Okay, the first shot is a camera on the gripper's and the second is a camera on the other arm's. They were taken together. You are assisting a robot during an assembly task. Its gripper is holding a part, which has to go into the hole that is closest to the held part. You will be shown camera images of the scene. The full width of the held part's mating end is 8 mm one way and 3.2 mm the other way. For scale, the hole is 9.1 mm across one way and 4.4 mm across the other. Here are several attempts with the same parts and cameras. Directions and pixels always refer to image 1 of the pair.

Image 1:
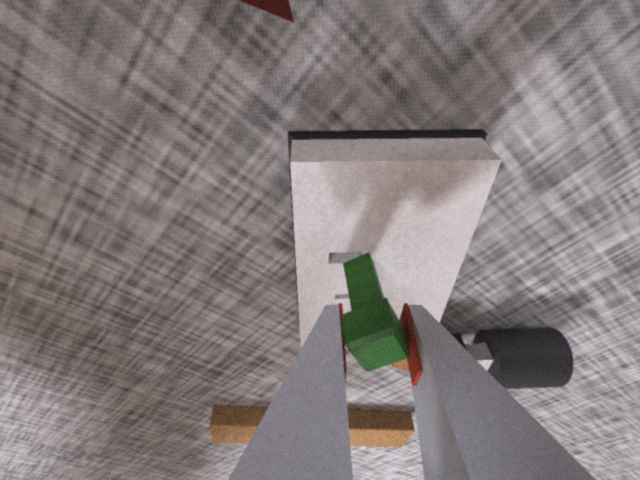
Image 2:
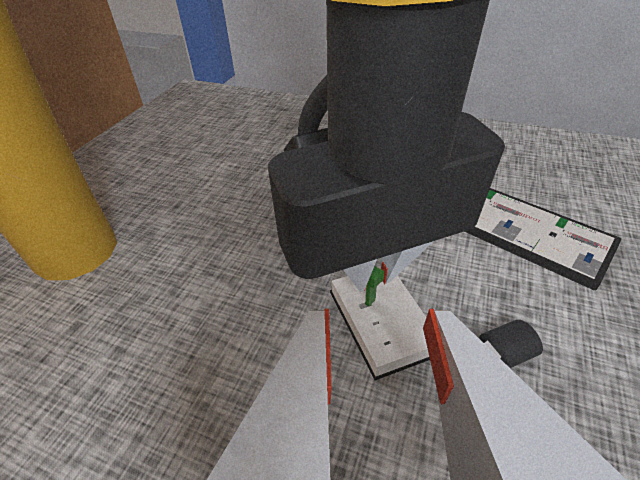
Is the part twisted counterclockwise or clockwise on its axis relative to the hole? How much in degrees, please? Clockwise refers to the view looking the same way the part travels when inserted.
Counterclockwise, 26.8°
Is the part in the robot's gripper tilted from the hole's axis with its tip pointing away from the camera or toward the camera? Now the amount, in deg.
Away, 4.2°
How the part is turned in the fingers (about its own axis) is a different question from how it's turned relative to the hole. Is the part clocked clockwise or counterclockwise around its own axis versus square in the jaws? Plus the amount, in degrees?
Counterclockwise, 27.0°
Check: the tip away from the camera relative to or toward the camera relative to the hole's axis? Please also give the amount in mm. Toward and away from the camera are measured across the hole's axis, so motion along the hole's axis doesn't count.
Away, 0.7 mm
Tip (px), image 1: [357, 261]

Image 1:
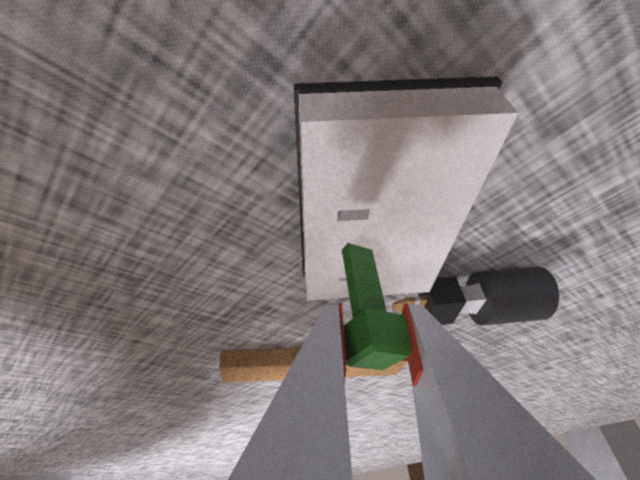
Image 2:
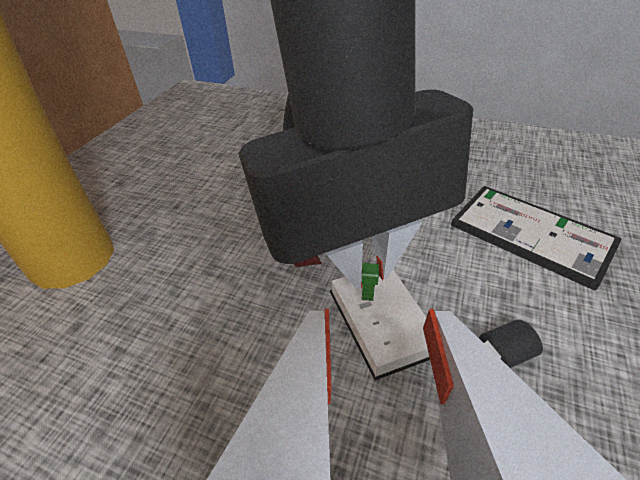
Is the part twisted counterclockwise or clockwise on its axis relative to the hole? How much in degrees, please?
Clockwise, 27.4°
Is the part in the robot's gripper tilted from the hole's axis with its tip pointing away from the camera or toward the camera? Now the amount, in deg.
0.0°
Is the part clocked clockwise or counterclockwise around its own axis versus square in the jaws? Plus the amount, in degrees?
Clockwise, 27.8°
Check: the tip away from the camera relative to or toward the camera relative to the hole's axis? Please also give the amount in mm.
Away, 2.4 mm
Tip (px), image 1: [356, 248]
